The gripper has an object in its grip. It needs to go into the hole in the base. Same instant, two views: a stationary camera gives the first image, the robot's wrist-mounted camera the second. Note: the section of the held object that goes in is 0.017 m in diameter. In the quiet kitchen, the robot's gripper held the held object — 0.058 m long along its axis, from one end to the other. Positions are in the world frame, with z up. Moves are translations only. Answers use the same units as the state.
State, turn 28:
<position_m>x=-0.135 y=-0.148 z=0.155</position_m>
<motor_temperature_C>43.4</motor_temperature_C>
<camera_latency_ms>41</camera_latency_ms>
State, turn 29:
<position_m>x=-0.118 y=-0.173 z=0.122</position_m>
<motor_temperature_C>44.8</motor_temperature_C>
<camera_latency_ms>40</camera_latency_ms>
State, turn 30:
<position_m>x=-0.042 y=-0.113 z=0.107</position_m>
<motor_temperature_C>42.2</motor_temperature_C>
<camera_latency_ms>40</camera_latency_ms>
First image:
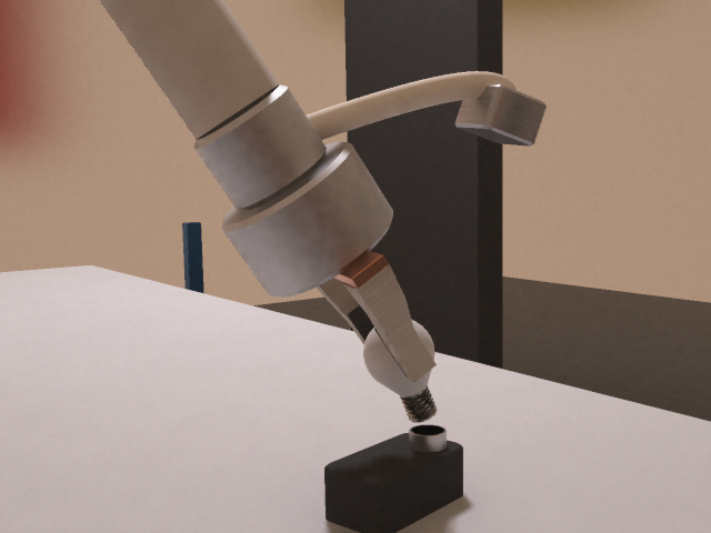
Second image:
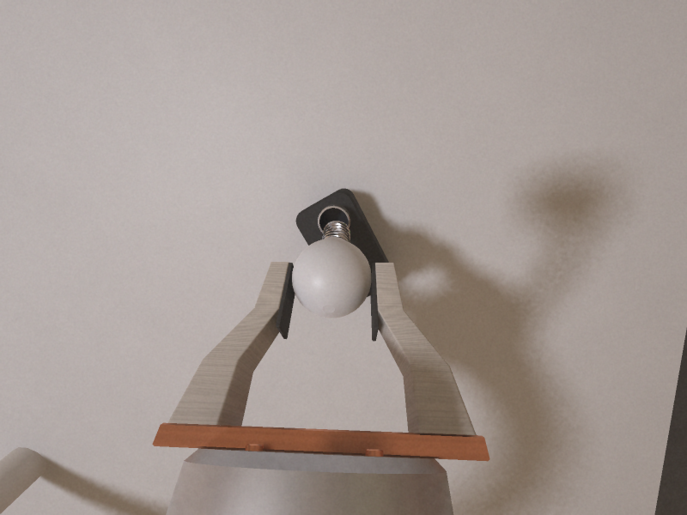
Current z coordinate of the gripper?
0.107 m
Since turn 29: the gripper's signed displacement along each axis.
x=0.076 y=0.060 z=-0.015
